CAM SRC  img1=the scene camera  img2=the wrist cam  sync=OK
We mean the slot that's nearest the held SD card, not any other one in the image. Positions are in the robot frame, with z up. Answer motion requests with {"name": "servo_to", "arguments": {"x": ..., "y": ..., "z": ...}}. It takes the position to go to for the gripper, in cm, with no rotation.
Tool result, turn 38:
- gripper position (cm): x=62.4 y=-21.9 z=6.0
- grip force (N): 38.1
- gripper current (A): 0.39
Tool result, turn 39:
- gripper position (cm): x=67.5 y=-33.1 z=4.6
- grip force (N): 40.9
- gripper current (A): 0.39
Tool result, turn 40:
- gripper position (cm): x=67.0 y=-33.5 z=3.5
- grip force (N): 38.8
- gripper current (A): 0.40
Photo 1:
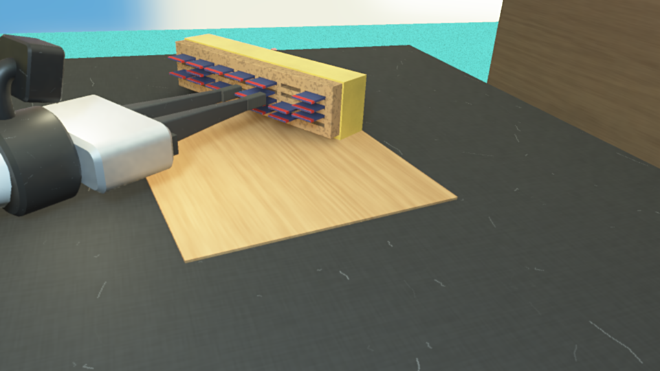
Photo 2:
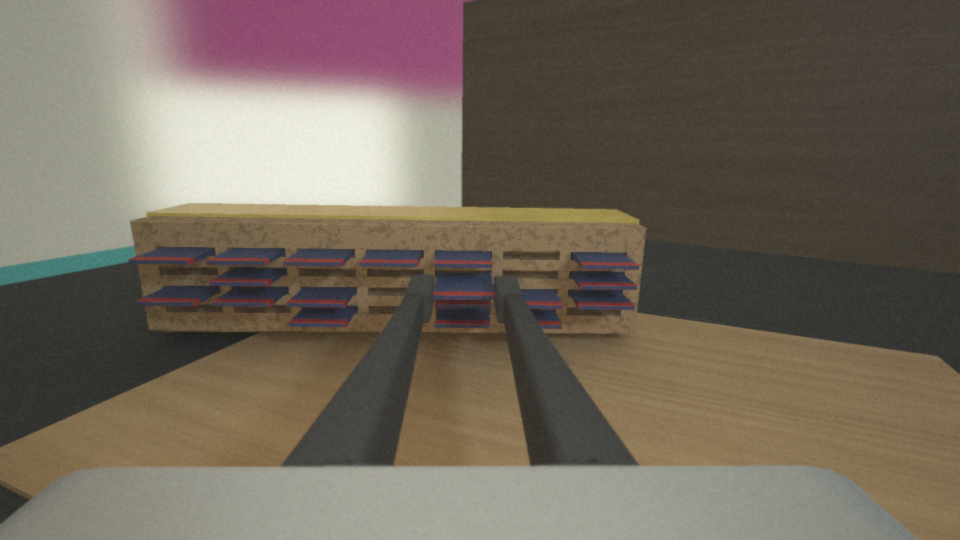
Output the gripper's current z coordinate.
3.5

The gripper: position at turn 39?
x=67.5 y=-33.1 z=4.6
